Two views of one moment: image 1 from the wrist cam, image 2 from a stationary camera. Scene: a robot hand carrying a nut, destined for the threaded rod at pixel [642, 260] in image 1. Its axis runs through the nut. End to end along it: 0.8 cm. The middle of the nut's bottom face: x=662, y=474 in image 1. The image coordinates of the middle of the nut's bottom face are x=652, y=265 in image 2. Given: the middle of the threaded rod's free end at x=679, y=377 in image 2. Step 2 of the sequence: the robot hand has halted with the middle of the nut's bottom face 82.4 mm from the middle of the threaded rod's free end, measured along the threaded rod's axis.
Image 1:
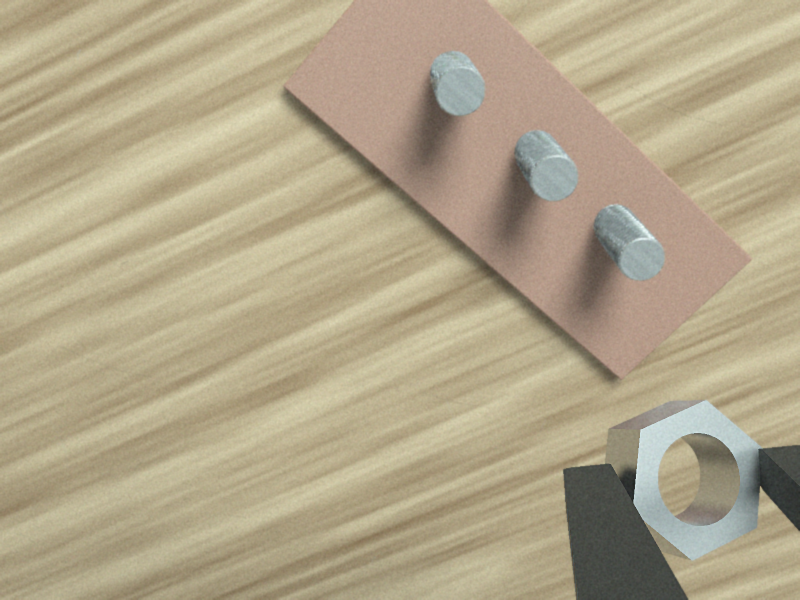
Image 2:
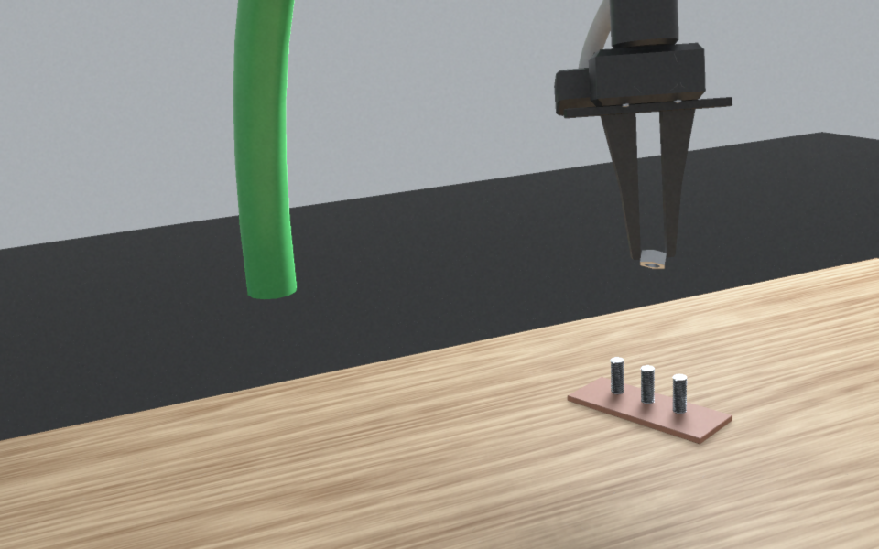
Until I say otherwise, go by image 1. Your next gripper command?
Tilt the nut's back end 13° to the left and 28° toward the bottom of the picture, pivoting on its leading end. Move the nut 19 mm to the right. Then push it straight on.
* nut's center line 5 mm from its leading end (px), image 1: x=683, y=477
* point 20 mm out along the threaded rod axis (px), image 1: x=670, y=294
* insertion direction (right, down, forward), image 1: [-0.02, -0.37, 0.93]
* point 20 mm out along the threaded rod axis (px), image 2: x=680, y=350
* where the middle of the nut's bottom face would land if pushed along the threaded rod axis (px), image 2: x=651, y=377
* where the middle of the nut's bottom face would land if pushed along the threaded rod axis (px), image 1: x=550, y=258
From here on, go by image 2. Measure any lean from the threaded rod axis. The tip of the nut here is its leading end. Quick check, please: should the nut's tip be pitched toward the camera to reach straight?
No
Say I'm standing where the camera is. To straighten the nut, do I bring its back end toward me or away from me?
Toward
